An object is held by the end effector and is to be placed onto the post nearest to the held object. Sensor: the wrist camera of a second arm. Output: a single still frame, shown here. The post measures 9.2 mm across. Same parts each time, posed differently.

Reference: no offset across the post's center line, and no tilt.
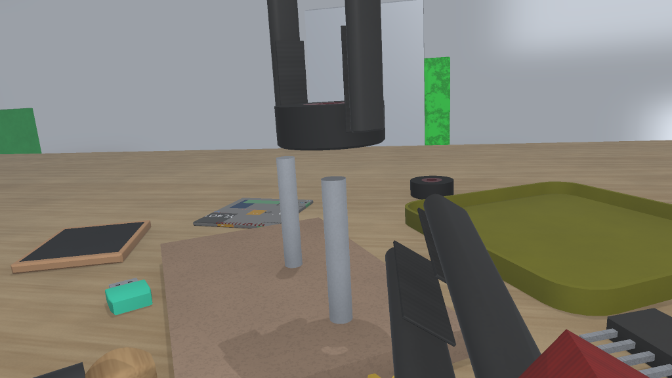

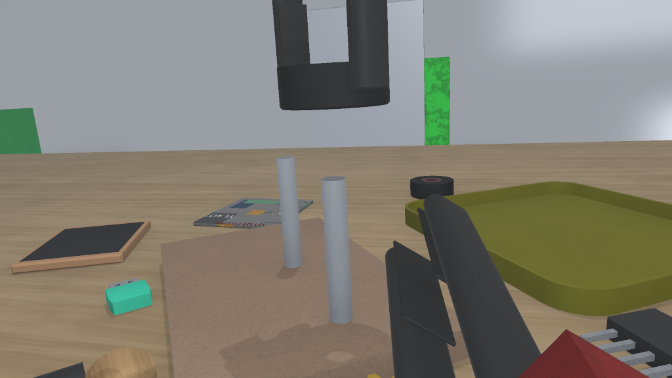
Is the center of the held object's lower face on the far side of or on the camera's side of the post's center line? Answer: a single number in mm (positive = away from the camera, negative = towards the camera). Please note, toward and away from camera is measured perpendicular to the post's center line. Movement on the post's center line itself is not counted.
-0.3

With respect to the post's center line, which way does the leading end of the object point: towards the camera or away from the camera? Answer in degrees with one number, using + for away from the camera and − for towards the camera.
0.0

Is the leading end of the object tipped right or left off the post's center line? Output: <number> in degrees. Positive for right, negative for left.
0.0

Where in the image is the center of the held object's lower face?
[334, 106]

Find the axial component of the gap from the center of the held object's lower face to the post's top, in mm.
26.3 mm

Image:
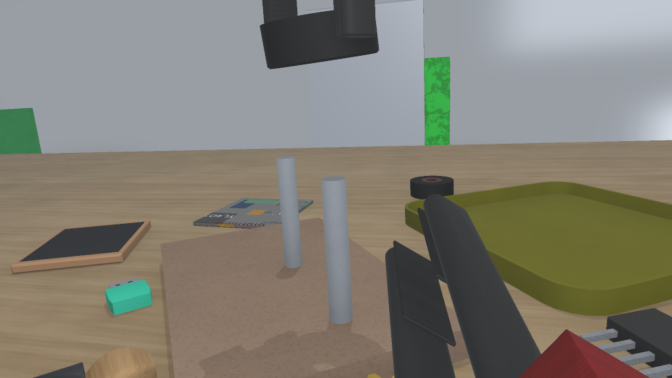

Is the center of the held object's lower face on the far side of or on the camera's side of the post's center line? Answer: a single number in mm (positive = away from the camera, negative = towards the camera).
-0.9

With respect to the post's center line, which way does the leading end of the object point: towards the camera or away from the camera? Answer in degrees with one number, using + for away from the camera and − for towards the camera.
3.6

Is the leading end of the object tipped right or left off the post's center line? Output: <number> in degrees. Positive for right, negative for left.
5.4

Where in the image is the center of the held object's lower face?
[323, 60]

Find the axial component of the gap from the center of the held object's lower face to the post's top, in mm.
42.2 mm

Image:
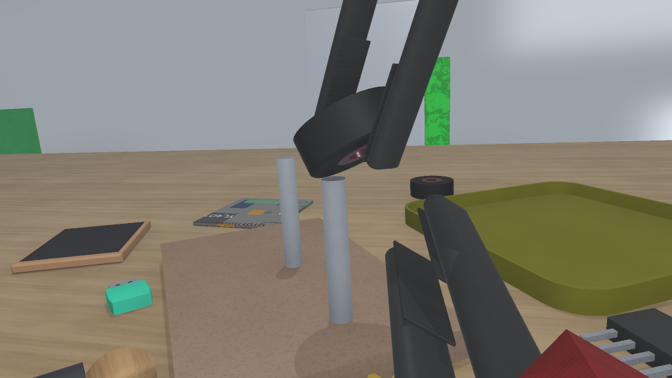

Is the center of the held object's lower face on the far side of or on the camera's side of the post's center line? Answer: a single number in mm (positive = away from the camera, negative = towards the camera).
-7.2

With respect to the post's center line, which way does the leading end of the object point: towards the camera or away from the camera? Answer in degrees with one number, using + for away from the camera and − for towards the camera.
-21.2

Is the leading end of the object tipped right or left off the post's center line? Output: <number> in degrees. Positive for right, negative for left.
23.8

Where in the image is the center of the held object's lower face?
[361, 152]

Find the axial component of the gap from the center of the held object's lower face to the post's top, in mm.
10.1 mm

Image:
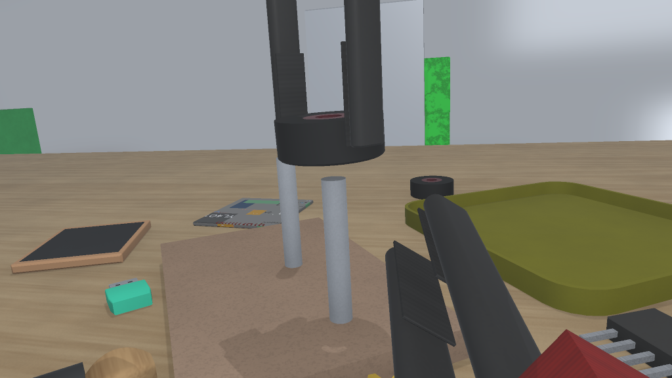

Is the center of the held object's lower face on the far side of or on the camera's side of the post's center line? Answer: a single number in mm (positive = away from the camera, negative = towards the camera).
-0.1

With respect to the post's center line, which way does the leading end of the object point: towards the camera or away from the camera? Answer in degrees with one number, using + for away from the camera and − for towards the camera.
1.9

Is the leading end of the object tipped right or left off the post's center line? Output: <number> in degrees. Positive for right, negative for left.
1.0

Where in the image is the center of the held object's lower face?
[331, 155]

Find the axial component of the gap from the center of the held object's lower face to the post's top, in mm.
8.8 mm

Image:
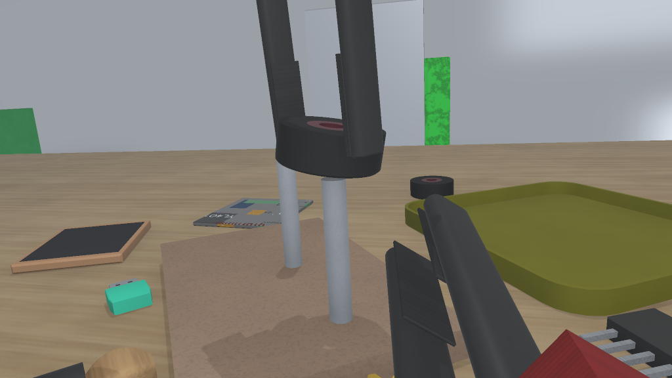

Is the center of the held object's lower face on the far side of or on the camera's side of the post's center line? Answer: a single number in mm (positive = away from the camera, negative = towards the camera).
1.1

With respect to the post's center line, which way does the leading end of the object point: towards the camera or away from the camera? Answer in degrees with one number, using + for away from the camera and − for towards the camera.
4.3

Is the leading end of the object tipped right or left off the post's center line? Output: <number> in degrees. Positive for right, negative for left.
-9.7

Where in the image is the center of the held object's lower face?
[327, 163]

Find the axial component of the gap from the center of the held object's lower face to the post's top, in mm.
5.5 mm

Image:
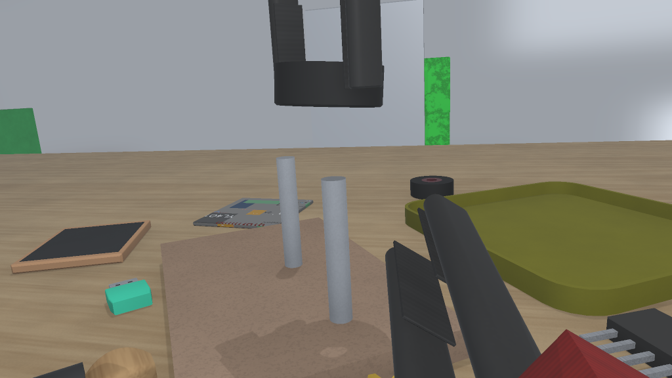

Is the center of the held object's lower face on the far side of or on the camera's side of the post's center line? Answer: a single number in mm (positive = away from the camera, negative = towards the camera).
2.5

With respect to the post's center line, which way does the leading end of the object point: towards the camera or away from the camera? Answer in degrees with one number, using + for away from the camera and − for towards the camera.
-1.3

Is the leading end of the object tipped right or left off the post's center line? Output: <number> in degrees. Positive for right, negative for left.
-4.2

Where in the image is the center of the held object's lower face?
[328, 105]

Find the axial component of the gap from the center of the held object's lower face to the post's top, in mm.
26.5 mm

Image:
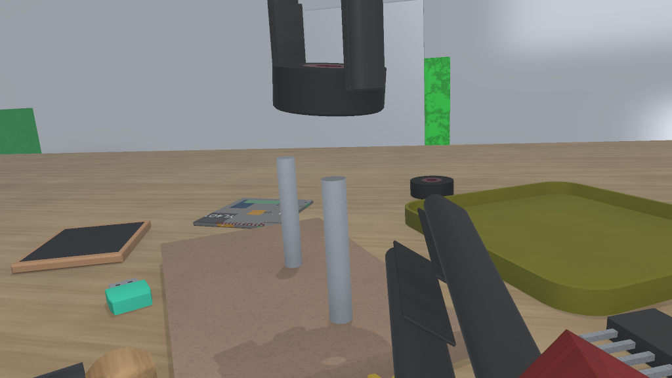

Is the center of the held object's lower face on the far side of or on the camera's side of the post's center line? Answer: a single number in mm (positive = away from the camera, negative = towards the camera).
-1.8

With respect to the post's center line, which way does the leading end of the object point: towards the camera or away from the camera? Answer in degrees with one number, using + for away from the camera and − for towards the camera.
5.9

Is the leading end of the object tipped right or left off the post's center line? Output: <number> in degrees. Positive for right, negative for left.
-4.4

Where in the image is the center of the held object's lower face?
[328, 107]

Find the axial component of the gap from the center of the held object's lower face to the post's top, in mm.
26.1 mm
